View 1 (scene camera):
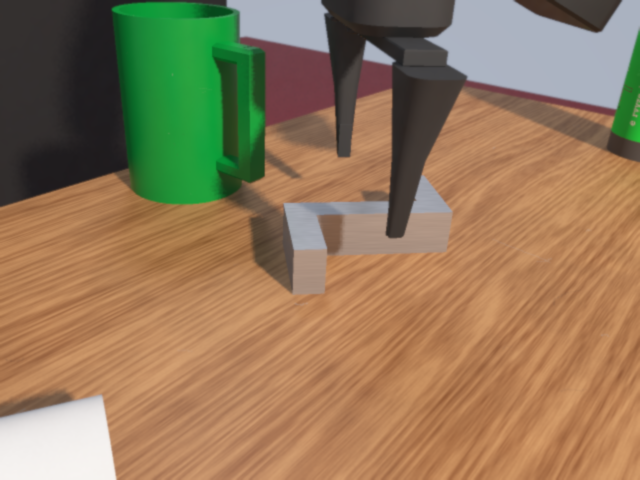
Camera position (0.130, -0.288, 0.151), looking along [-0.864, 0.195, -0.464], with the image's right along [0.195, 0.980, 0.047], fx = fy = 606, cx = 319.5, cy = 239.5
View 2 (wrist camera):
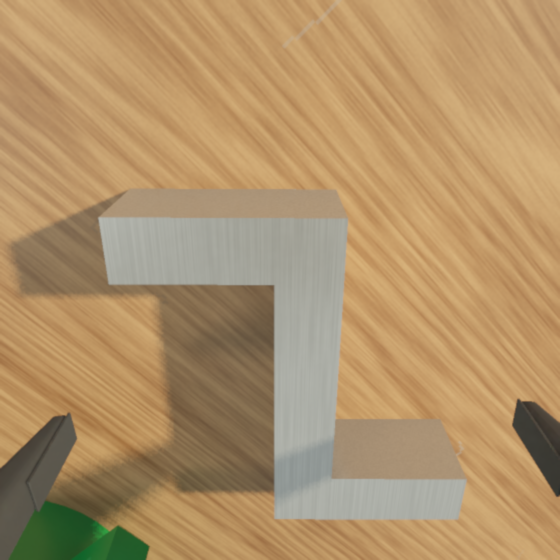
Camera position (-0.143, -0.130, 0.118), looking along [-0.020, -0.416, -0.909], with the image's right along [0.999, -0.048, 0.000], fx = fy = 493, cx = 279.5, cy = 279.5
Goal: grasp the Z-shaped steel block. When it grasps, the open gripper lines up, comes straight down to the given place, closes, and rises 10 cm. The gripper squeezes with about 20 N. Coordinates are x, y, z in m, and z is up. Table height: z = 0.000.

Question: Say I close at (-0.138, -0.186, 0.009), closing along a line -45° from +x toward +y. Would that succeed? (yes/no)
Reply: no
